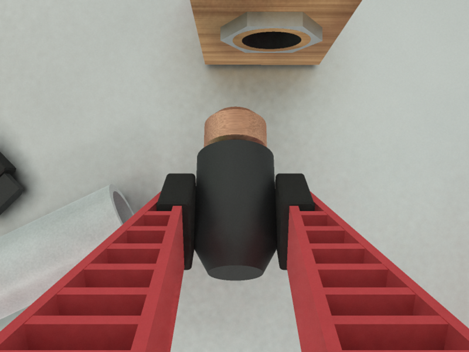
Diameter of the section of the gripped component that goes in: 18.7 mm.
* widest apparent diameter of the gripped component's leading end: 43 px
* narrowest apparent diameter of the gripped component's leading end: 23 px
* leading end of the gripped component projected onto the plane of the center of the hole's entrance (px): (235, 34)
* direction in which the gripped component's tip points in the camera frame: [0.00, -0.89, 0.45]
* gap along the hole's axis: 26.0 mm
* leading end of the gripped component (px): (235, 118)
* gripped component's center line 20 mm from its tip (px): (235, 177)

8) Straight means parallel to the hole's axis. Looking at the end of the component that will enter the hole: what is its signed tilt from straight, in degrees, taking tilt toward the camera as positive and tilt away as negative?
-25°

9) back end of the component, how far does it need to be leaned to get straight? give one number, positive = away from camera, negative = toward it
+25°
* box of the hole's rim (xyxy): [241, 31, 301, 49]
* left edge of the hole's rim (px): (241, 40)
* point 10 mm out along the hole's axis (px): (271, 71)

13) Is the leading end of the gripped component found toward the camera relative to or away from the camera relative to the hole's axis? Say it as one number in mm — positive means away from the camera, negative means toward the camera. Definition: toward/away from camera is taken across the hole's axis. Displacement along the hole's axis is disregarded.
-7.2

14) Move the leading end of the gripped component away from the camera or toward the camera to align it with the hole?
away

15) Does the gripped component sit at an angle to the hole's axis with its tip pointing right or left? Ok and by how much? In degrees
1° left
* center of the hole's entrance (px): (271, 40)
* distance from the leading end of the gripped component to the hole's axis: 13.3 mm
